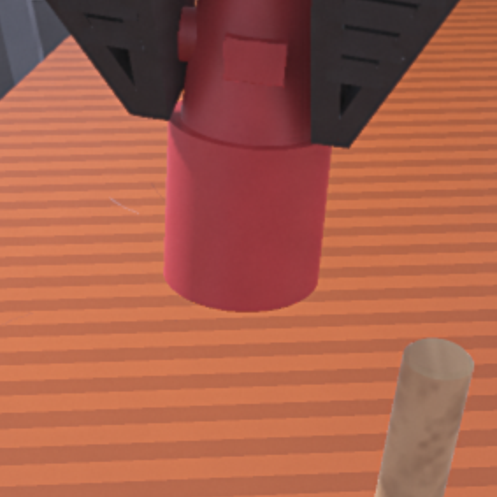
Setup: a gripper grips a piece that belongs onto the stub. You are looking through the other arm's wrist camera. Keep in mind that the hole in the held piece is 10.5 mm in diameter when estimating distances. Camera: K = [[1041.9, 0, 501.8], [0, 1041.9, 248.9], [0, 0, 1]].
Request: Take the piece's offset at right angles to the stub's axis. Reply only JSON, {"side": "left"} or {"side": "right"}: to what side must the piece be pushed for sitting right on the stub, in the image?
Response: {"side": "right"}

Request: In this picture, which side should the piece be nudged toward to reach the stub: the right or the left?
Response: It should be nudged toward the right.

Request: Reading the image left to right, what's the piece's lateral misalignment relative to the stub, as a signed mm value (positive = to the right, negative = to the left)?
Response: -28.0 mm

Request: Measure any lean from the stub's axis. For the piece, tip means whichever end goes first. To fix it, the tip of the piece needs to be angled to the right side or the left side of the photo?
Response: It needs to be angled to the left side.

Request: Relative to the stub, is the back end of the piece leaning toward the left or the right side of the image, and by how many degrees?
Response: Toward the left side, 2 degrees

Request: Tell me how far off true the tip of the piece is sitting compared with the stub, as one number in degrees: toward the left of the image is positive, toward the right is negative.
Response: -2°

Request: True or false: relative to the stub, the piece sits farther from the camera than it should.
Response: True
